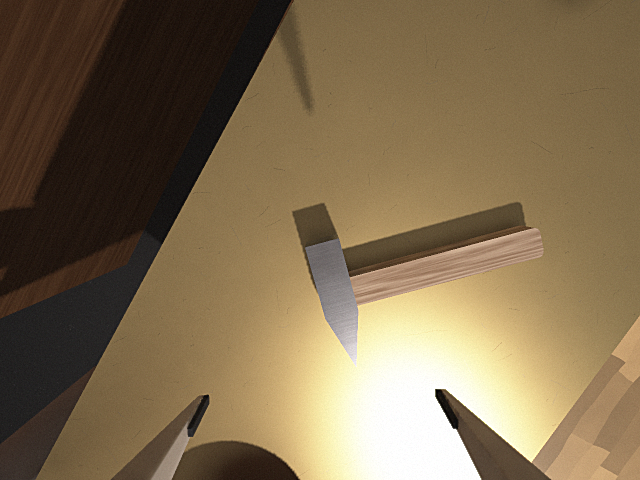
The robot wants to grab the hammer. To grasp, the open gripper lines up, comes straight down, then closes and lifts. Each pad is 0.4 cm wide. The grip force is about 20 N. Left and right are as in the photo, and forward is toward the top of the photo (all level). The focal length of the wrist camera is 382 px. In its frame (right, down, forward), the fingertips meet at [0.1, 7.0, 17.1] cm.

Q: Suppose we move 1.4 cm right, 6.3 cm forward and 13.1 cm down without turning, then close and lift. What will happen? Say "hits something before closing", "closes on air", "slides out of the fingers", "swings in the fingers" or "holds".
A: closes on air

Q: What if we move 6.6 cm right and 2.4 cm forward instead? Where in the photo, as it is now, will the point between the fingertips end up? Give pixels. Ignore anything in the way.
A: [471, 344]

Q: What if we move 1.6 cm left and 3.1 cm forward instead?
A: [286, 330]

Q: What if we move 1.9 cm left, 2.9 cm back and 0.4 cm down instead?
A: [280, 449]
